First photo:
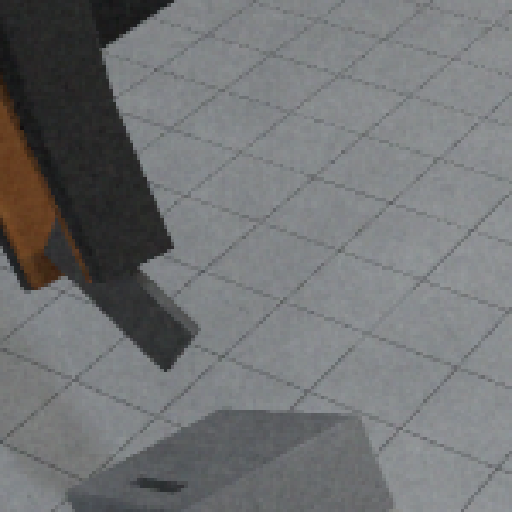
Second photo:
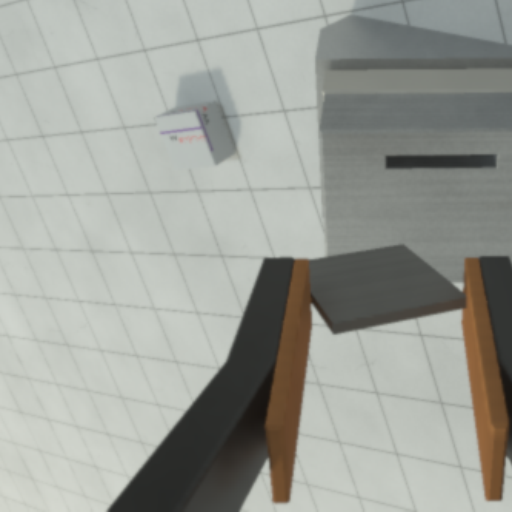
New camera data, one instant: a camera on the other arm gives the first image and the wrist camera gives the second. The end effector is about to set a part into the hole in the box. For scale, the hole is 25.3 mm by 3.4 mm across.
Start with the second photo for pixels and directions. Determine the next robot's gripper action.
Tilt the part's rear end 19.3° to the left and 16.0° further from the camera, pivoting on its leading end. Shift the part 2.1 cm to the right and 0.7 cm nearer to the camera. Then push it straight in.
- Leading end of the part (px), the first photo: x=182, y=352
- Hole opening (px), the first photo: x=155, y=484
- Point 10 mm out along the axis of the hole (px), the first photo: x=135, y=439
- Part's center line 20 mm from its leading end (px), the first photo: x=103, y=273
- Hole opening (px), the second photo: x=441, y=161
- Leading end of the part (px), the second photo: x=347, y=257
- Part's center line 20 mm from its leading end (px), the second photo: x=379, y=291
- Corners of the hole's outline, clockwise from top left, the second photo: x=385, y=155, x=497, y=154, x=497, y=167, x=386, y=169
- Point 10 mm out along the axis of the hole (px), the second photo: x=445, y=184
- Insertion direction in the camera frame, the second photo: [-0.03, -0.45, 0.89]
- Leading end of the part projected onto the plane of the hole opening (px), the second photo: x=350, y=195
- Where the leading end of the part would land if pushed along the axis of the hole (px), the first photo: x=235, y=471
